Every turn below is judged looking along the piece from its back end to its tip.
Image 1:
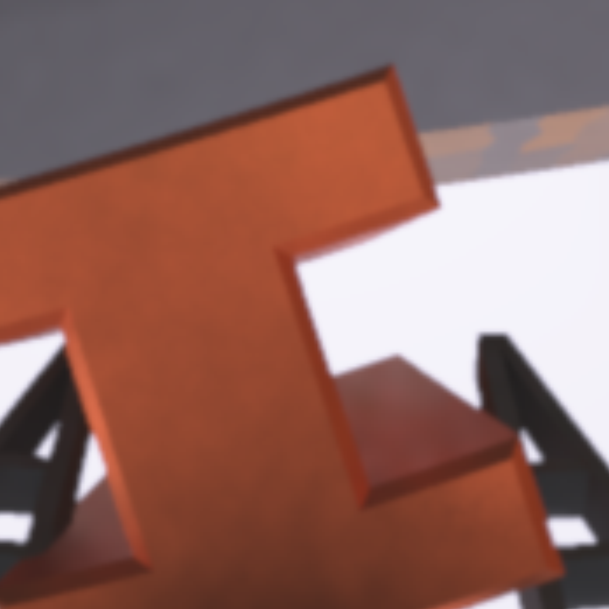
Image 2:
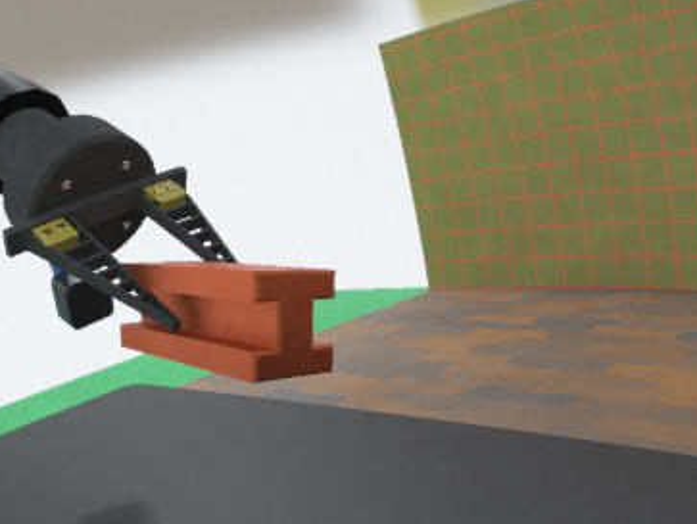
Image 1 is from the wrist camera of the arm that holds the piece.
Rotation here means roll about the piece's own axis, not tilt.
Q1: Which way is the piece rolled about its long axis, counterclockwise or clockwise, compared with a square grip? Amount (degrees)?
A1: Counterclockwise, 18°
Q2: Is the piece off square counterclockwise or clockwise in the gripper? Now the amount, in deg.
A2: Counterclockwise, 18°
